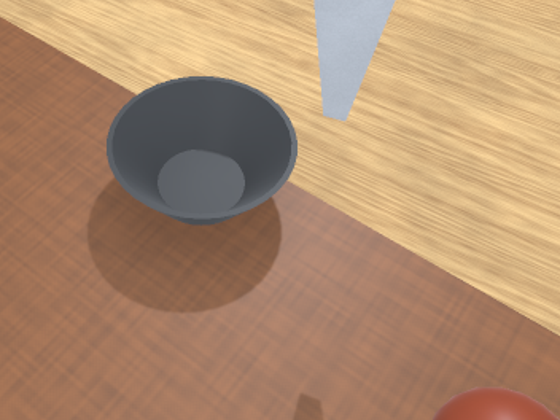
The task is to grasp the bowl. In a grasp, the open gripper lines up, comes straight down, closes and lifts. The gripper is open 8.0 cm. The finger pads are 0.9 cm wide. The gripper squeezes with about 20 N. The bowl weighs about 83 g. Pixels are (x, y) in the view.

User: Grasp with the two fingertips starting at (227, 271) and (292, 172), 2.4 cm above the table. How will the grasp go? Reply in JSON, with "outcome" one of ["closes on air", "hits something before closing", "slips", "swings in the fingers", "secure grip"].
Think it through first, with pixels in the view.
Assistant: Way in: a finger hits the bowl at (290, 146).
Answer: {"outcome": "hits something before closing"}
